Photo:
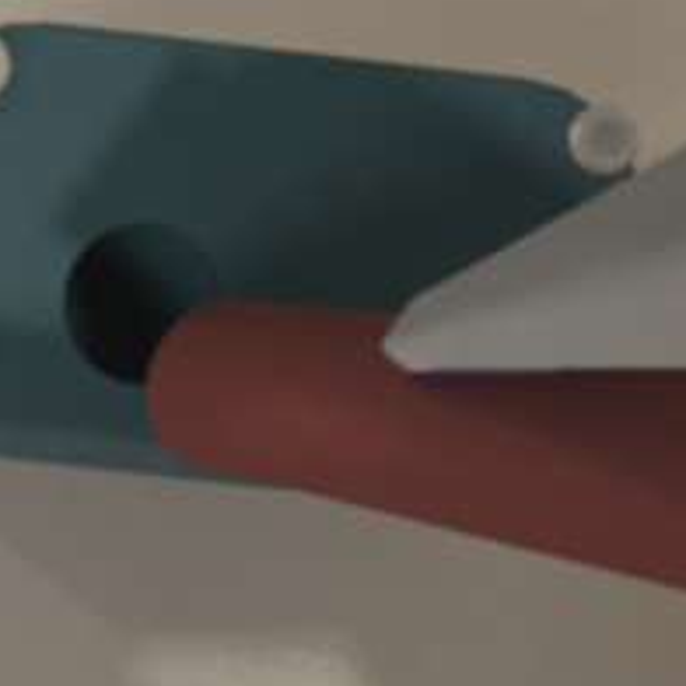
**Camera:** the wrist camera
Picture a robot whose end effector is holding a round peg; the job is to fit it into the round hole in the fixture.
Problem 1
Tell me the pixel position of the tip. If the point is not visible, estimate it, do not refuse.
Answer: (206, 381)
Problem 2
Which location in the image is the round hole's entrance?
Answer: (144, 303)
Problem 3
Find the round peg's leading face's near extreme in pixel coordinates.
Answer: (154, 400)
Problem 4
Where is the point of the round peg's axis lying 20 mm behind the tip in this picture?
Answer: (375, 410)
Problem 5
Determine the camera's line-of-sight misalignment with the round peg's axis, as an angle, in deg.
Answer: 36°
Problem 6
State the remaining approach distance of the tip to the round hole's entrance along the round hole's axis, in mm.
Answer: 6 mm
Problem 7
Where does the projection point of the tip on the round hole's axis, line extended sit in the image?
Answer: (167, 294)
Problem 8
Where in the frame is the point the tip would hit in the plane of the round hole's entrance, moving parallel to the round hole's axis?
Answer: (181, 387)
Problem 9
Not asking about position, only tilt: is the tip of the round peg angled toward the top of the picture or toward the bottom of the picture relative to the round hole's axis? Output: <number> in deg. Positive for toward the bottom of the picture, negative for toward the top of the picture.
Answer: -15
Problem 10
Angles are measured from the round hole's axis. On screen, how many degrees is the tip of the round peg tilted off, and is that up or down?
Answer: 15°, up
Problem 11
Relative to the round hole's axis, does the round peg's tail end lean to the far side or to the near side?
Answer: Far side
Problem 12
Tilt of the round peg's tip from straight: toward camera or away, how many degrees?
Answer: Toward, 11°
